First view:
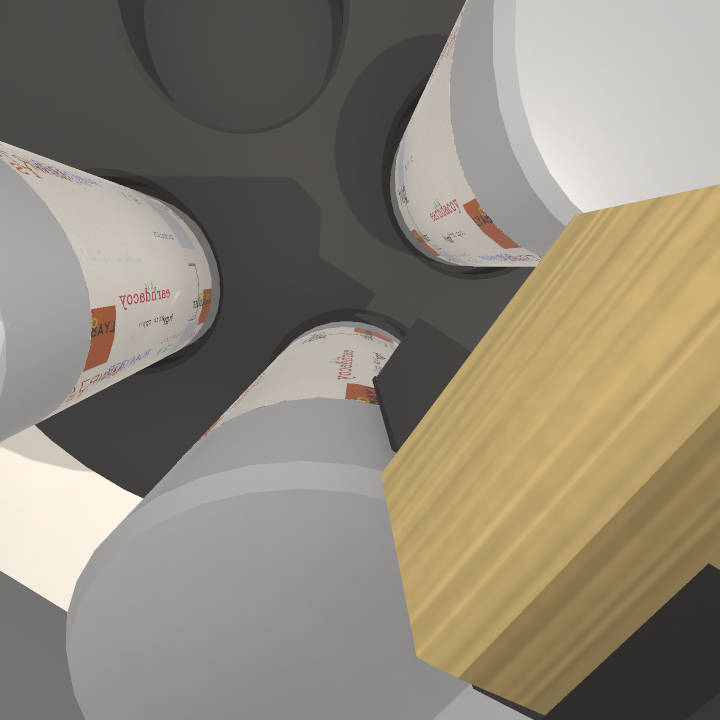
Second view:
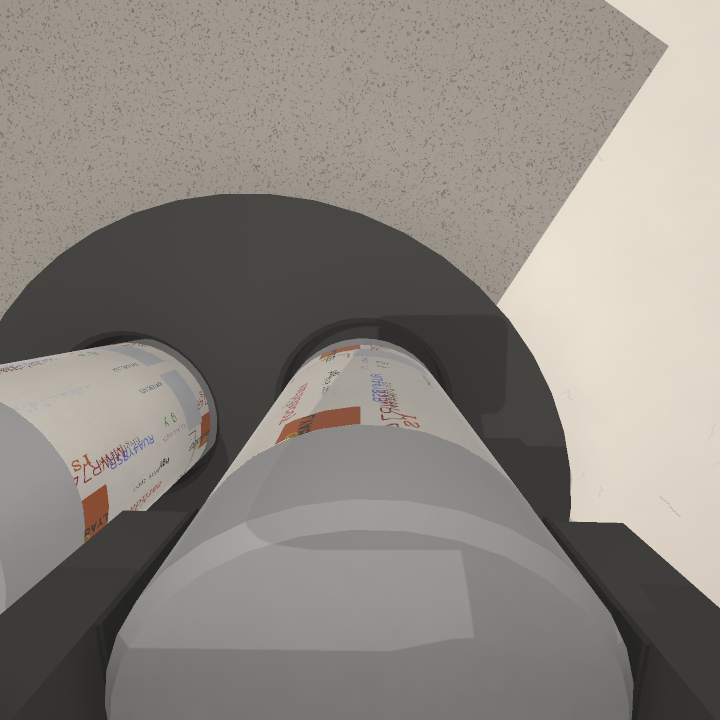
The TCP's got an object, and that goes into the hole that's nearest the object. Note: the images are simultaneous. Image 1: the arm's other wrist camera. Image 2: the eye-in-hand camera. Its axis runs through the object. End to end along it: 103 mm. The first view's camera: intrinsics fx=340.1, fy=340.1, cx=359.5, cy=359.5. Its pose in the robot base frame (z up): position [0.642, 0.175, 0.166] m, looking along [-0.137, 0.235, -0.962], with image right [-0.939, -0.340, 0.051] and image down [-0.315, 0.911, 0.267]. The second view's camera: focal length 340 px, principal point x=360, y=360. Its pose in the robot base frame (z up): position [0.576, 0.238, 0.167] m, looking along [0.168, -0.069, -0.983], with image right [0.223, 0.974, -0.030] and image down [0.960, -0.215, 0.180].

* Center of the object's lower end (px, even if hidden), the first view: x=347, y=398
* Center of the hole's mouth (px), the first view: x=351, y=397
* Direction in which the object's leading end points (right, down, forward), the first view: [0.01, -0.26, 0.96]
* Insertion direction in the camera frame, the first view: [-0.05, -0.27, 0.96]
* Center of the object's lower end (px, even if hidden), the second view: x=363, y=415
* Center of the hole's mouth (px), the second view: x=363, y=408
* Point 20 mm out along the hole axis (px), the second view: x=362, y=425
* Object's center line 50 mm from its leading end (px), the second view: x=364, y=487
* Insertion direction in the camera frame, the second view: [0.03, -0.18, 0.98]
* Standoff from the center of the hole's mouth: 4 mm
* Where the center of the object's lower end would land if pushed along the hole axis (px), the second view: x=363, y=412
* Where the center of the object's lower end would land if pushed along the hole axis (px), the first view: x=347, y=394
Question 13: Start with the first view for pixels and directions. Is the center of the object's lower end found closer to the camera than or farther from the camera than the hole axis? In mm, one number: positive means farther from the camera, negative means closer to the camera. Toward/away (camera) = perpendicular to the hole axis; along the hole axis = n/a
-1
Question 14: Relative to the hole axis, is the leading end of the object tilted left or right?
Right
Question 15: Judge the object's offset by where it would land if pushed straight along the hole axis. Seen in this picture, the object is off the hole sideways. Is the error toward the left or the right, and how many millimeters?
Toward the left, 2 mm
